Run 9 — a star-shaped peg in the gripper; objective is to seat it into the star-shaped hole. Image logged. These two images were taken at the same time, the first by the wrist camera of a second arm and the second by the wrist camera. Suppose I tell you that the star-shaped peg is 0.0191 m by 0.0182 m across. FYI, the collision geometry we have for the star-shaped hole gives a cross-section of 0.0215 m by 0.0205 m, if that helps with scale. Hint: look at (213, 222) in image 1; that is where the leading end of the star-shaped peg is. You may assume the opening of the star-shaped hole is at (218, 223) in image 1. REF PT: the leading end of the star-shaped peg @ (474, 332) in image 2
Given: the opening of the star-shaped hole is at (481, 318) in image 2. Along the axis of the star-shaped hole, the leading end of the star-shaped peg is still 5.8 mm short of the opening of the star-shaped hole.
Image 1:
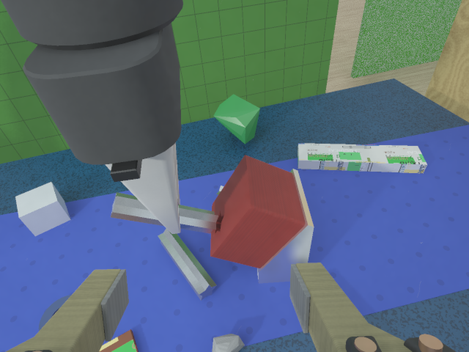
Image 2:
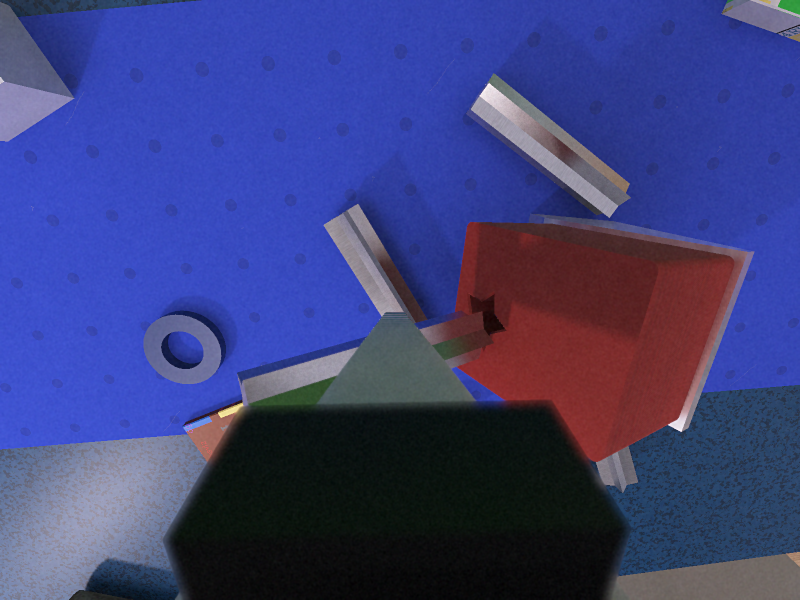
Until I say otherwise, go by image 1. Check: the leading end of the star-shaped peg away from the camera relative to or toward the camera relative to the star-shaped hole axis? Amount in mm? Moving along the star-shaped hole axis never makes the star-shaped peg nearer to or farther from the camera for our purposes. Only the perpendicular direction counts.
Toward, 4.8 mm
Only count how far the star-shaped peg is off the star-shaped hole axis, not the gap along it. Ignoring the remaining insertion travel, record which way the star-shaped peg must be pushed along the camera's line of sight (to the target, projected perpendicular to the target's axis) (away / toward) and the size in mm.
Away, 4.8 mm
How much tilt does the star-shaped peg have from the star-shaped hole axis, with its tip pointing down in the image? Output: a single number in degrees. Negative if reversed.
-5
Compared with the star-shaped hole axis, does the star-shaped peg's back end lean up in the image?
No
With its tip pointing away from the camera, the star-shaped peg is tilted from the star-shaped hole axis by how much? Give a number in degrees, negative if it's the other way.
4
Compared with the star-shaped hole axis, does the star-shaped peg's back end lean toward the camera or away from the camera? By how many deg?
Toward, 4°
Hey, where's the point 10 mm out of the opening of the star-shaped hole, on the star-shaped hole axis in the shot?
(207, 220)
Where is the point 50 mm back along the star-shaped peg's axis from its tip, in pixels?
(155, 211)
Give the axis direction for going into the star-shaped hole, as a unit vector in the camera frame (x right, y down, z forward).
[0.89, 0.31, 0.33]
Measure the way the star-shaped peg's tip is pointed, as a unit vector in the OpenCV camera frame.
[0.88, 0.23, 0.41]
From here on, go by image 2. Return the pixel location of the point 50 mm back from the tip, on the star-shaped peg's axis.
(351, 371)
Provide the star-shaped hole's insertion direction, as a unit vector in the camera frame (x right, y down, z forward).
[0.84, -0.09, 0.53]
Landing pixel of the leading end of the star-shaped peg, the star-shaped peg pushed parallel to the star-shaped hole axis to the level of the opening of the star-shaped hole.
(486, 330)
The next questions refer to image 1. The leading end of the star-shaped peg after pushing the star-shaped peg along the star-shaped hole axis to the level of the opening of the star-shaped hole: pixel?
(219, 224)
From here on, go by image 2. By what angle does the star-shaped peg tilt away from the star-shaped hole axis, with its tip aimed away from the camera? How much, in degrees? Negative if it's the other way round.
-3
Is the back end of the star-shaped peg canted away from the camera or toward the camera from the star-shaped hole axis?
Away
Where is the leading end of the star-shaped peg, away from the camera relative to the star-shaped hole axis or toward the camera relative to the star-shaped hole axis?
Toward
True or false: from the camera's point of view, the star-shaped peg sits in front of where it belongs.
True
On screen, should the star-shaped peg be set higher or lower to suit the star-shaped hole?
higher
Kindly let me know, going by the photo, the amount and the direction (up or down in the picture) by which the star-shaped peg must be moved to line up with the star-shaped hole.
Up, 4.7 mm
